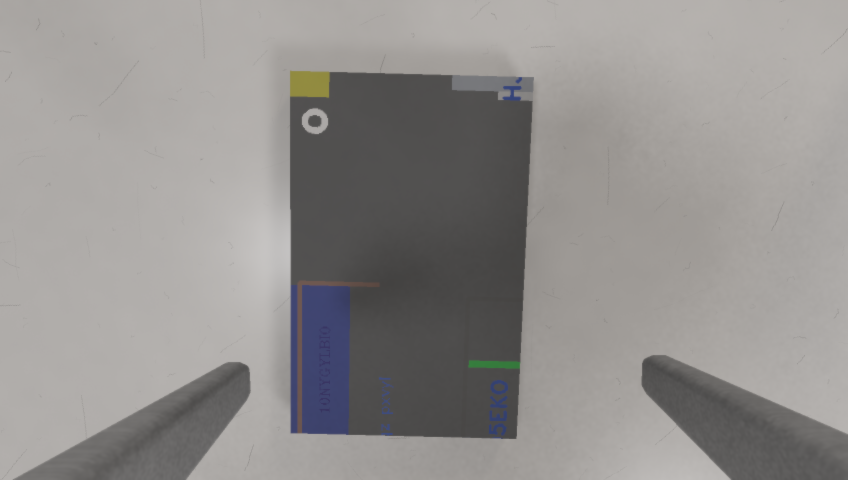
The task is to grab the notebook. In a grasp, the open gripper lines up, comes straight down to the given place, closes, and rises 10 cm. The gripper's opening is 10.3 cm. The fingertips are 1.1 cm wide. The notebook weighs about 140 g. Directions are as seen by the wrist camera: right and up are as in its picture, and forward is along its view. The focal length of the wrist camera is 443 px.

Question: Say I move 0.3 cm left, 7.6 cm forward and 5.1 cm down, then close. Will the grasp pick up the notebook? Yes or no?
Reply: No

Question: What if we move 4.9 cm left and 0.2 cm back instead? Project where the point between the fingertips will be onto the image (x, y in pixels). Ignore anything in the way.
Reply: (257, 379)

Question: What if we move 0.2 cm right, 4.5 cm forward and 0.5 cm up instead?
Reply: (445, 326)
